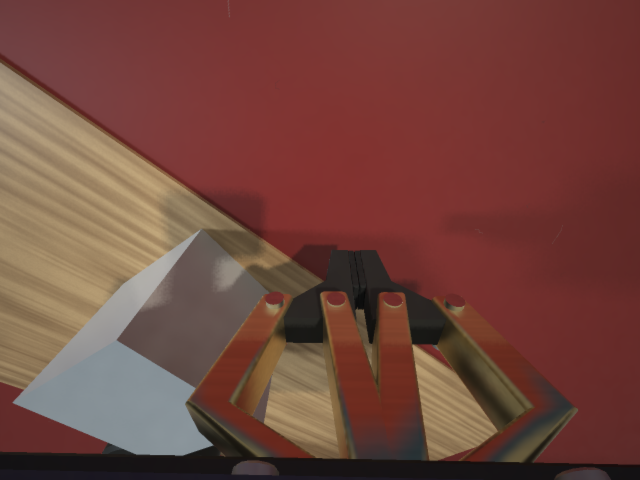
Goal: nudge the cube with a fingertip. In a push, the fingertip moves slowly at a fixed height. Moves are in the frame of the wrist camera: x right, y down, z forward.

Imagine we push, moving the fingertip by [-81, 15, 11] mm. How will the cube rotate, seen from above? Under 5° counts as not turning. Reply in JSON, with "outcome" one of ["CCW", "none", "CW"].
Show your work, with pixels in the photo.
The push goes from [353, 261] to [137, 299].
In the photo, it goes mostly left.
The center of mass is at [180, 343].
The push's line passes above the center of mass.
Pushing left, above the center of mass, turns it counterclockwise.
Answer: {"outcome": "CCW"}

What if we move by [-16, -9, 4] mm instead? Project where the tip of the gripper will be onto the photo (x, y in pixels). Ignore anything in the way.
[307, 234]

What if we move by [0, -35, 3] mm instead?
[351, 160]

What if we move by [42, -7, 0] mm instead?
[477, 239]

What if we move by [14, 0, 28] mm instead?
[377, 256]

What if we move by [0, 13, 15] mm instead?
[348, 290]
